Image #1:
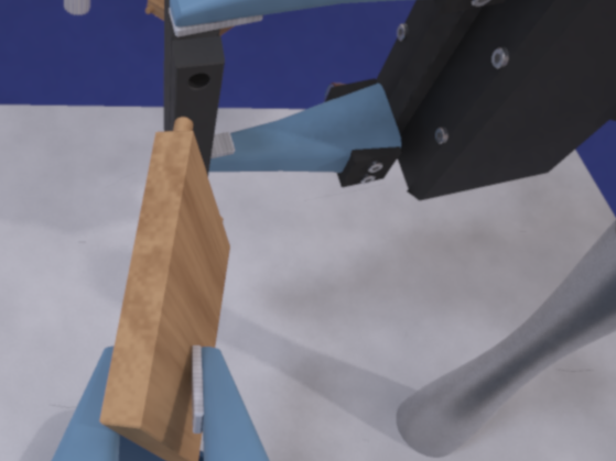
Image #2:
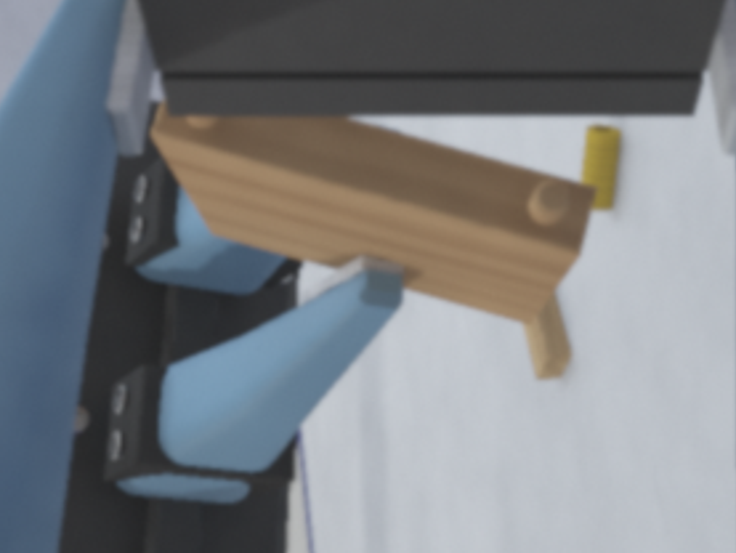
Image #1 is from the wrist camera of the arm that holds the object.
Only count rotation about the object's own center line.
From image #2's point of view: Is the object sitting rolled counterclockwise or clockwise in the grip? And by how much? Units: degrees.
Clockwise, 15.3 degrees
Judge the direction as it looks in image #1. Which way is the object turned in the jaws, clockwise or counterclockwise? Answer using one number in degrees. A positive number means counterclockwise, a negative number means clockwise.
15.3
